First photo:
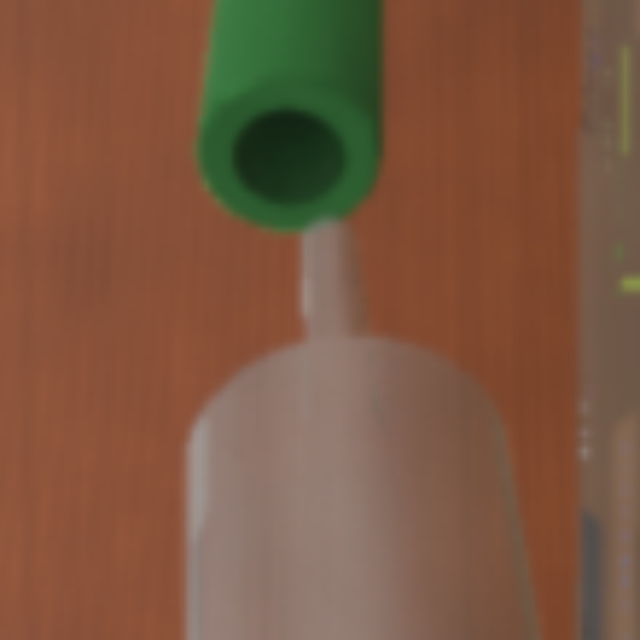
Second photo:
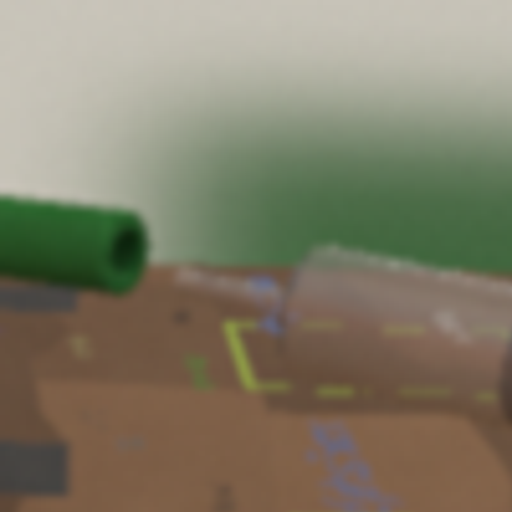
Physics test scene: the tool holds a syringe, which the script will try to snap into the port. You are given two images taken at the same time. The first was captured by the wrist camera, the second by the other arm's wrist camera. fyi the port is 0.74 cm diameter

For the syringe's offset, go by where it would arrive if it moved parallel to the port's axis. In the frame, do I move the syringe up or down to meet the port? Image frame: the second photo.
up
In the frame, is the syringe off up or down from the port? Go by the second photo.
down
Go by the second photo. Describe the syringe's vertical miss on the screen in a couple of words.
Too far down
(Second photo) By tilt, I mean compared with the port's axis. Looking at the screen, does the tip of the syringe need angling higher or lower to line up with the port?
Lower
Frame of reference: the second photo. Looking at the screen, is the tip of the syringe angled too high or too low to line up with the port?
Too high
